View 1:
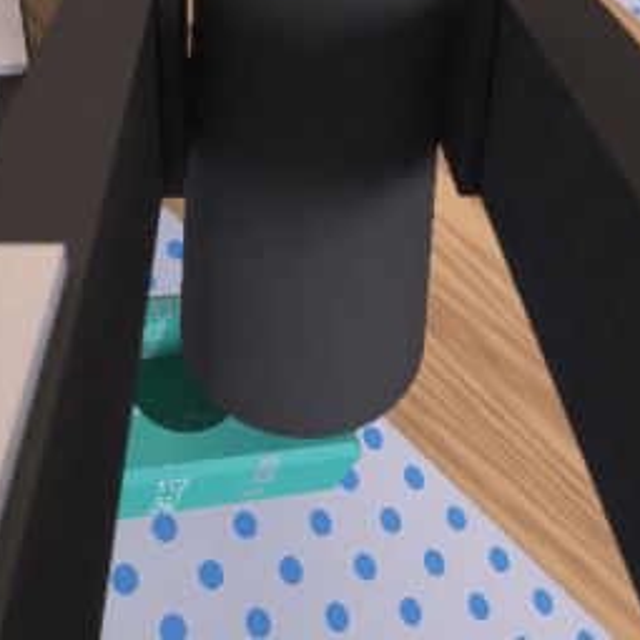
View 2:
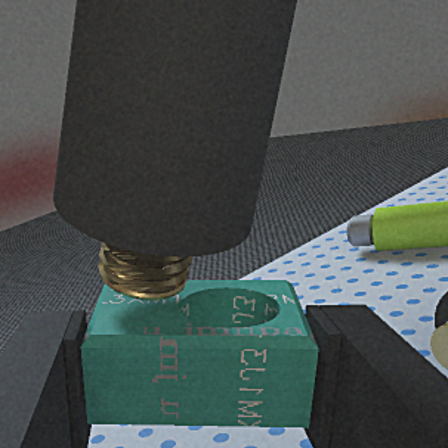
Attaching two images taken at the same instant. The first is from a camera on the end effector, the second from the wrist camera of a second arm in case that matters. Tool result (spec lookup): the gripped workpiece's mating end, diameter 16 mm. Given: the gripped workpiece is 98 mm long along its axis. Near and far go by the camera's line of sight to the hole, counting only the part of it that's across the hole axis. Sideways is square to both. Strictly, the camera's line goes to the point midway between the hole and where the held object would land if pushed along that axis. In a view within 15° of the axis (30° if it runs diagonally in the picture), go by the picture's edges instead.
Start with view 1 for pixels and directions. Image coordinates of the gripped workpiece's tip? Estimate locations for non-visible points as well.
(298, 378)

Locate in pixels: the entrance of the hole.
(185, 371)

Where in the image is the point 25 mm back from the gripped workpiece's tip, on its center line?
(304, 268)

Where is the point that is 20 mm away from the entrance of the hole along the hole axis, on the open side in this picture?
(211, 305)

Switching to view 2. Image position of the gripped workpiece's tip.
(142, 277)

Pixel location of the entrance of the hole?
(228, 306)

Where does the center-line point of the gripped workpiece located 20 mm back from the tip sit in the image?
(160, 166)

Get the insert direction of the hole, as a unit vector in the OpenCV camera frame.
[0.03, 0.88, 0.47]

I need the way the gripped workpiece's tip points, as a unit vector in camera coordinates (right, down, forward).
[-0.14, 0.77, 0.62]

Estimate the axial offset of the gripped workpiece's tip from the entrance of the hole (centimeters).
0.38

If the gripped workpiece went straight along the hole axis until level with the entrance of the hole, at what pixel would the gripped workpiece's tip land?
(143, 297)

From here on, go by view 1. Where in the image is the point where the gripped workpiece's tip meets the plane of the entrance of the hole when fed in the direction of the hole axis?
(292, 389)

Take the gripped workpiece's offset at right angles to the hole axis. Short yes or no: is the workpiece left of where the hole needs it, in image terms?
No

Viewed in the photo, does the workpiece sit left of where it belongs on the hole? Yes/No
No

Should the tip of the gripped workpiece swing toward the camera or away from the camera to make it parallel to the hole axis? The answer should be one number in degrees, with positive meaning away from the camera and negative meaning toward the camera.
2

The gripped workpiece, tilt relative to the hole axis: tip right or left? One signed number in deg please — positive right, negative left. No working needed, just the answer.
14

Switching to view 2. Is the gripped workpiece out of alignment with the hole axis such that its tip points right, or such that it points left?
left

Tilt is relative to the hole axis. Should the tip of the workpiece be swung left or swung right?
It should be swung right.
